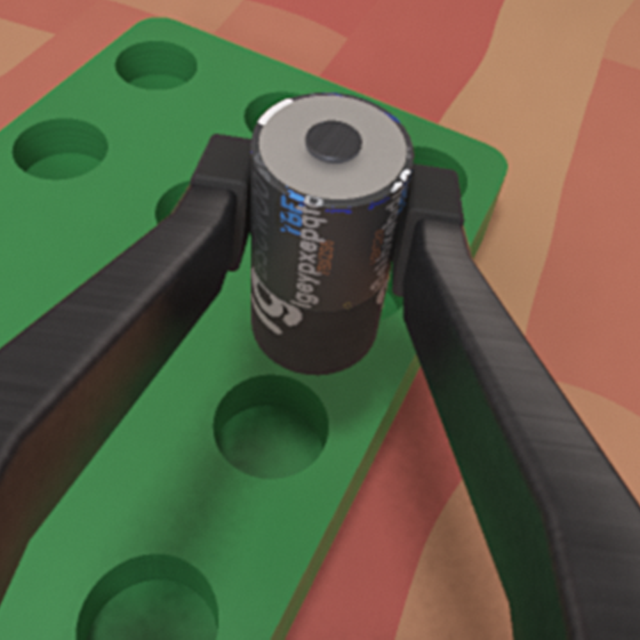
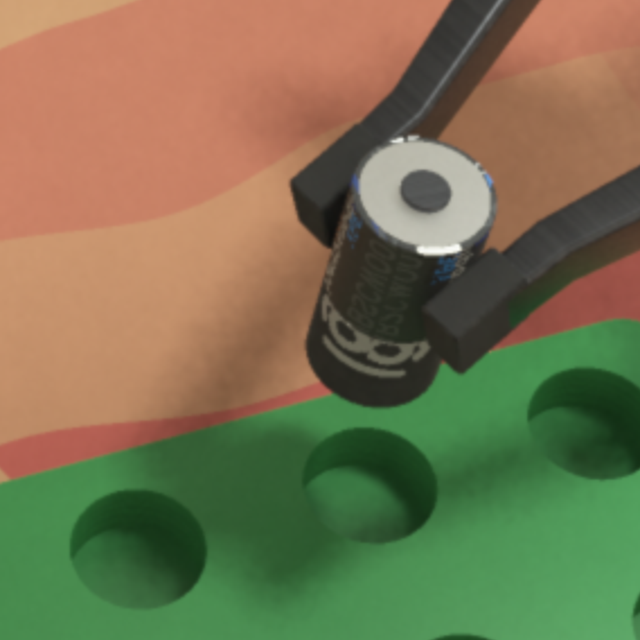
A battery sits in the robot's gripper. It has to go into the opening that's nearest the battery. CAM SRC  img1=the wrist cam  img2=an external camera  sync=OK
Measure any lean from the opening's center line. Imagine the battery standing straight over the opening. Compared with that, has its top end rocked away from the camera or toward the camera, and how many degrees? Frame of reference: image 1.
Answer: Toward the camera, 2 degrees.
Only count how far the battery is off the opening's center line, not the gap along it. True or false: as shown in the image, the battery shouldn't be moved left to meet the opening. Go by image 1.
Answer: False
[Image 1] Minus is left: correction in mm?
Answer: -6.4 mm
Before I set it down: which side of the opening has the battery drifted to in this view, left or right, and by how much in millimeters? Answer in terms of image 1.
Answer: Right, 6.4 millimeters
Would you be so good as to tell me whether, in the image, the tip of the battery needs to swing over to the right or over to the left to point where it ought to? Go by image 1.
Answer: It needs to swing 2° over to the left.
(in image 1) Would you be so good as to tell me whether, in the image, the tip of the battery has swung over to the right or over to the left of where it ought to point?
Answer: It has swung 2° over to the right.
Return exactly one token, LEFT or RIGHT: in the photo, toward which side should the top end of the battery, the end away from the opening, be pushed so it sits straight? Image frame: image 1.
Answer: RIGHT
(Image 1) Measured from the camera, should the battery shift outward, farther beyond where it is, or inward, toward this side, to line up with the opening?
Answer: Inward
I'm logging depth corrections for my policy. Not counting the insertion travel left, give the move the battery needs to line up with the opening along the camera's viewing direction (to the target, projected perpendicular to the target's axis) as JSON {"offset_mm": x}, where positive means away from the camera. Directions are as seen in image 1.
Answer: {"offset_mm": -1.1}
